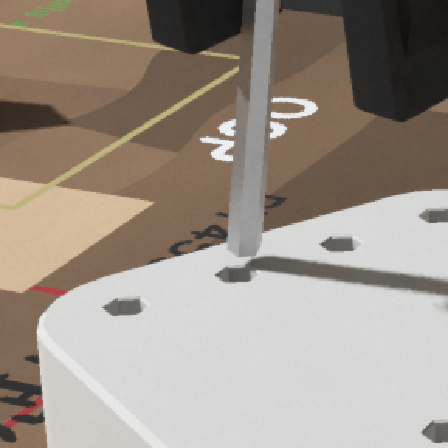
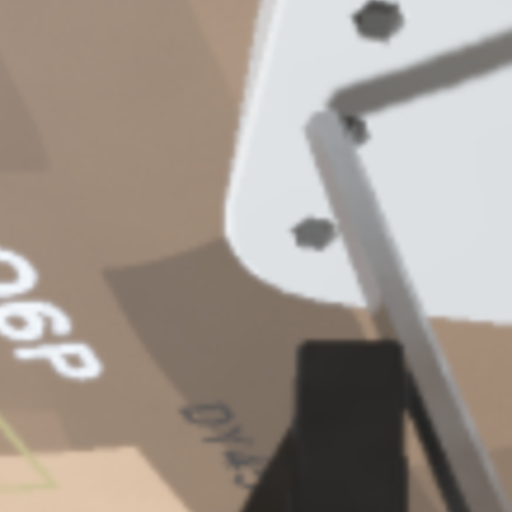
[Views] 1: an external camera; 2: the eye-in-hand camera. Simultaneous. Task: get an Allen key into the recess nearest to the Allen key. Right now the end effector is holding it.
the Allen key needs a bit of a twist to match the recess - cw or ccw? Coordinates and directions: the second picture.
cw

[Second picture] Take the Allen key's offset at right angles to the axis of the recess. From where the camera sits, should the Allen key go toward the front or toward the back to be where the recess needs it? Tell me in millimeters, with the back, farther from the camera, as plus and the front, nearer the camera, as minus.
+2 mm

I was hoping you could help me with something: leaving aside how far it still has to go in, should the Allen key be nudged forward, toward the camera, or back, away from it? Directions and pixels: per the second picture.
back

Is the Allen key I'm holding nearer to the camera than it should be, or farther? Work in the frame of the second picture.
It's nearer than it should be.

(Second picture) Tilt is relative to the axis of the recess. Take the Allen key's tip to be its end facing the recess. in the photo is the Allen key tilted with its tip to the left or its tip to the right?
left

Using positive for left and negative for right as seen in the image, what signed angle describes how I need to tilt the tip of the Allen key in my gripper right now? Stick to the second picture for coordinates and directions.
-15°

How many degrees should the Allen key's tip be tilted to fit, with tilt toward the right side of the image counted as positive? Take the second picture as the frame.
15°

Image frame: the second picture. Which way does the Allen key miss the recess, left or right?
left

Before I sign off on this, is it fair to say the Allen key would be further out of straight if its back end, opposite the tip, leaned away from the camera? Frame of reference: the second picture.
Yes

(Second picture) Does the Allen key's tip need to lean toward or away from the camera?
It needs to lean away from the camera.
